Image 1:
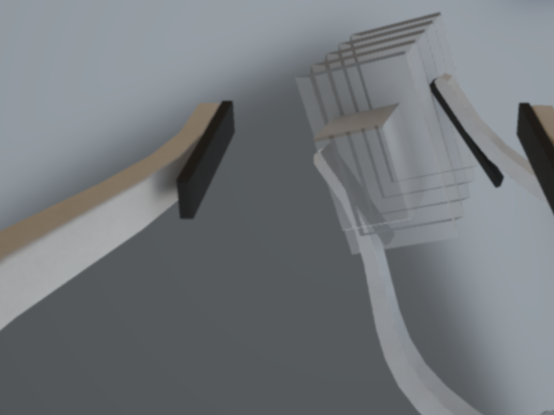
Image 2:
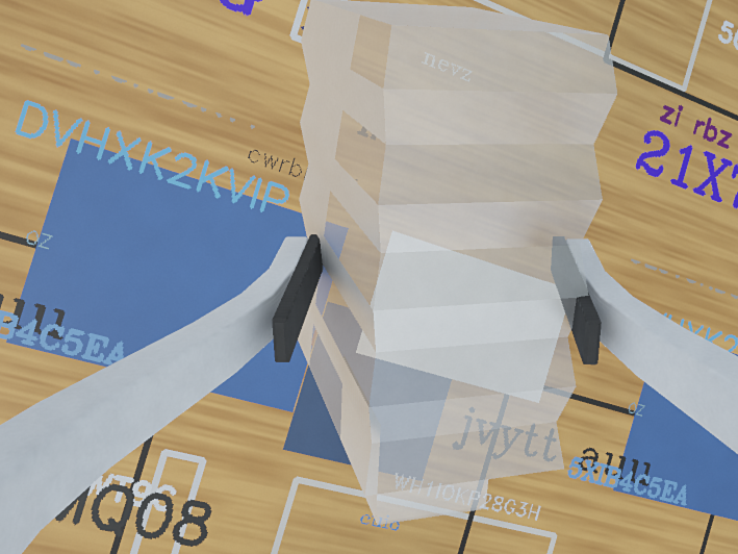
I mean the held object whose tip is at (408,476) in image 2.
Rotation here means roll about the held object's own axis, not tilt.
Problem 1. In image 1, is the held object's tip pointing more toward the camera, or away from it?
Toward

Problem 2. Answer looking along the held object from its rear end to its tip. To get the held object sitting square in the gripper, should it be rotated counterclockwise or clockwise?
Clockwise
